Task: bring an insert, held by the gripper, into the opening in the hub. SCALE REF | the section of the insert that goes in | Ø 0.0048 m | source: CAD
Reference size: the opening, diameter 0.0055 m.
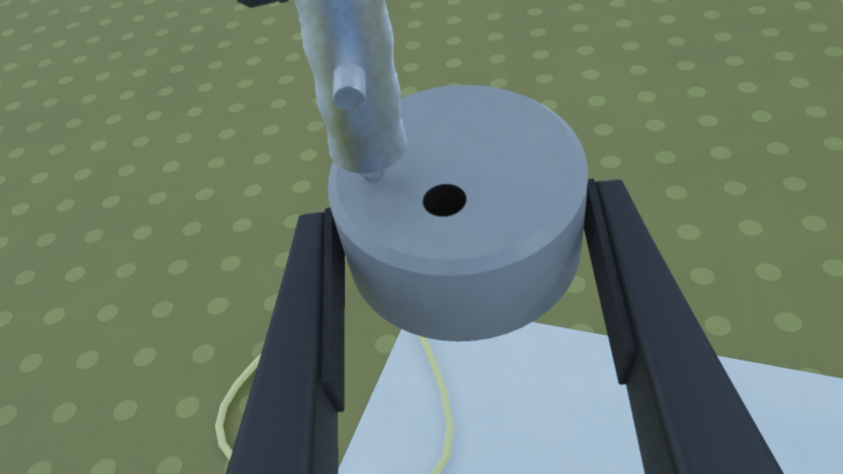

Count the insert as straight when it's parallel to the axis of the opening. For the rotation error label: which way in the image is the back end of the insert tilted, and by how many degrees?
Right, 2°
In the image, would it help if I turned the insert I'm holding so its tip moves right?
Yes
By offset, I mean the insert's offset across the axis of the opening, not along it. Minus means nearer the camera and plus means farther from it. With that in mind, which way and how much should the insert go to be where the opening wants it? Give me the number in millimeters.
-6.0 mm
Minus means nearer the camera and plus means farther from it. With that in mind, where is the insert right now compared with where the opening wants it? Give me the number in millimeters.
+6.0 mm
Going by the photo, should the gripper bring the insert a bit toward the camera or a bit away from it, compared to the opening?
A bit toward the camera, 6.0 mm.
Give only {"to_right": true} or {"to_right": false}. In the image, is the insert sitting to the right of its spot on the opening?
{"to_right": false}
